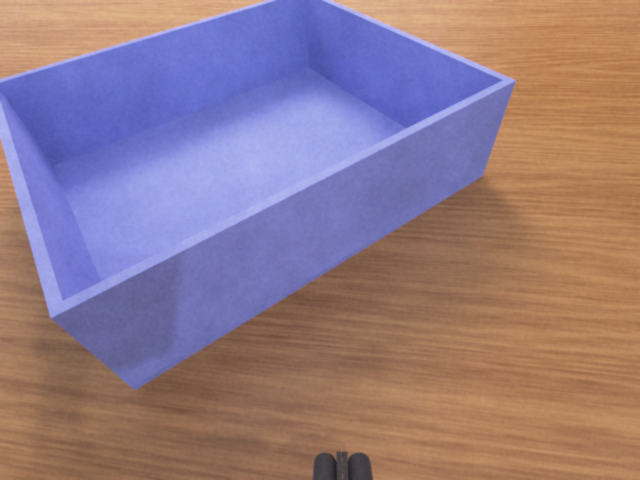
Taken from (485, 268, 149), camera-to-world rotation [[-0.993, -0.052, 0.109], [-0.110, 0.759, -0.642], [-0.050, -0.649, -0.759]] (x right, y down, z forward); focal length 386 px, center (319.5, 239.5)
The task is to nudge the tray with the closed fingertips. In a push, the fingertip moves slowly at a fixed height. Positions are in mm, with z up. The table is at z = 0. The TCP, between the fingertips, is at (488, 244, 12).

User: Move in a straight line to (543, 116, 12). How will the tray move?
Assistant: It slides along with almost no turn.

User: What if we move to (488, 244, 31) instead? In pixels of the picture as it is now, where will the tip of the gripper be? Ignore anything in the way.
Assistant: (341, 452)

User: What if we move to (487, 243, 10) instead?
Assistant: (345, 467)

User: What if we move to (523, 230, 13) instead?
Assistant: (241, 409)

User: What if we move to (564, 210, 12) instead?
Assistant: (154, 344)
